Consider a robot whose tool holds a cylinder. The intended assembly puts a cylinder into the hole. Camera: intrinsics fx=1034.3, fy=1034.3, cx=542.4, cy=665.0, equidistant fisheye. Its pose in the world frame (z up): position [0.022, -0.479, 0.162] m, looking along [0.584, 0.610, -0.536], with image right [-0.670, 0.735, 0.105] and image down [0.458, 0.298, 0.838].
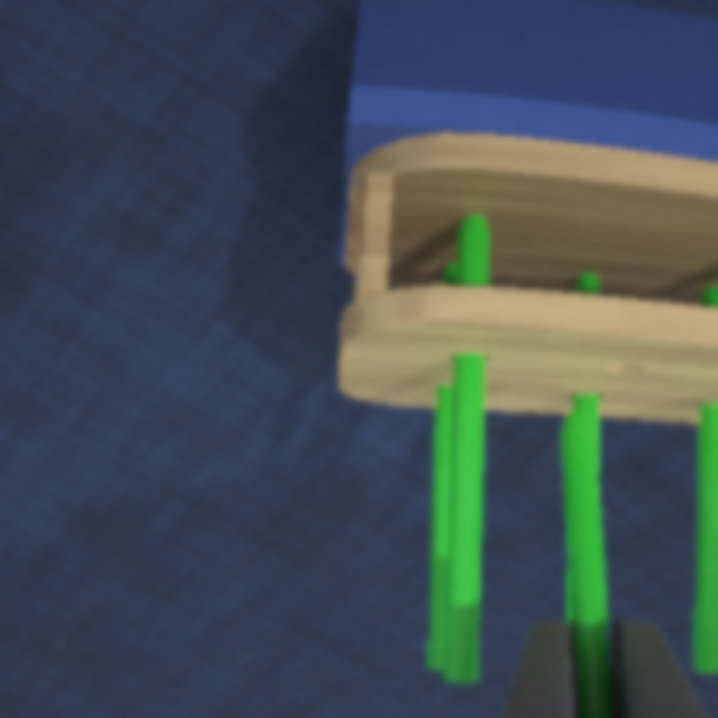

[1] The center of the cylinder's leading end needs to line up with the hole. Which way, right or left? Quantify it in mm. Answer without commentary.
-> 6 mm right
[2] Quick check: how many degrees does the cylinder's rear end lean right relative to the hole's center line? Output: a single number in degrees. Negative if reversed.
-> 5
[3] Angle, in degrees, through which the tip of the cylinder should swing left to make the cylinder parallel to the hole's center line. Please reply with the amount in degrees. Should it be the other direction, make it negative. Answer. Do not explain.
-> -5
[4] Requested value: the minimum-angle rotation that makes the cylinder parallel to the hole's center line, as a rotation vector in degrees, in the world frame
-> [-5, 11, -1]
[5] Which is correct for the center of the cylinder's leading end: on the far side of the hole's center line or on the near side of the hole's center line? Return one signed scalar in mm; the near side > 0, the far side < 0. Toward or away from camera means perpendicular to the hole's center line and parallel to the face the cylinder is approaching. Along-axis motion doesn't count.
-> 7
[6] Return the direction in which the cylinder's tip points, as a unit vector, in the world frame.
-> [-0.34, -0.25, -0.91]
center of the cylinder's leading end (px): (576, 415)
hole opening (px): (623, 369)
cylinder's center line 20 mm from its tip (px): (586, 564)
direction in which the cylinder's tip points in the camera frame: [-0.05, -0.99, 0.13]
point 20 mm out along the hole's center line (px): (621, 512)
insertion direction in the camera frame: [0.02, -1.00, -0.07]
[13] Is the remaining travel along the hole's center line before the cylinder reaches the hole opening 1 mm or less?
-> no
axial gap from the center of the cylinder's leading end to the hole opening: 8 mm
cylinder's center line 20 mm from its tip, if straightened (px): (573, 568)
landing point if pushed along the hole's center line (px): (577, 357)
